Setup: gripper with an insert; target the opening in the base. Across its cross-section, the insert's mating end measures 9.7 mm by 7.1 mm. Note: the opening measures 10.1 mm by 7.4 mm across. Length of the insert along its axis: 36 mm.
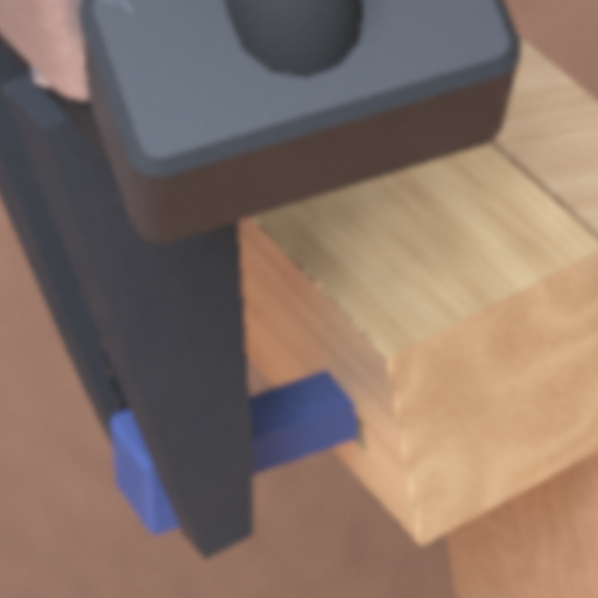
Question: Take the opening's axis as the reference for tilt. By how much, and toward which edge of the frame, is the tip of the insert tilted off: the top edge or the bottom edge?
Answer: 8° toward the bottom edge
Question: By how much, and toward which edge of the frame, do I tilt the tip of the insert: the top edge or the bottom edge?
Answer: 8° toward the top edge
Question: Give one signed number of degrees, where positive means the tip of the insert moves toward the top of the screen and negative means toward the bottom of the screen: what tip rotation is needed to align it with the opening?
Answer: 8
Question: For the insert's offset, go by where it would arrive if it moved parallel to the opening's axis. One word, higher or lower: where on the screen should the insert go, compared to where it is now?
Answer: lower
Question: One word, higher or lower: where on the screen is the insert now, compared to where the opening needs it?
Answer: higher
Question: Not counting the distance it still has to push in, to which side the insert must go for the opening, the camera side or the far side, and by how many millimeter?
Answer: To the far side, 3 mm.
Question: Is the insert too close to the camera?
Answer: Yes.
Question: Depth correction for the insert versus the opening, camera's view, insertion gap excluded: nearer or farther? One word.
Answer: farther
